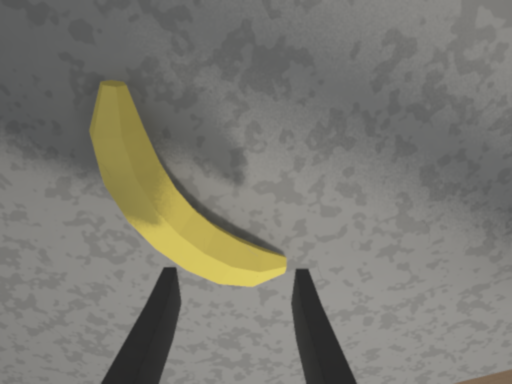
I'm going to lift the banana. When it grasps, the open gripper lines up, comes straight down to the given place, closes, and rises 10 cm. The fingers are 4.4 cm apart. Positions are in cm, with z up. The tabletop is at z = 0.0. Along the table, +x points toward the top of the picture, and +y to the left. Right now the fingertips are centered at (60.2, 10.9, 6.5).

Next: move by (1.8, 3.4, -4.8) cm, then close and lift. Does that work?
No.
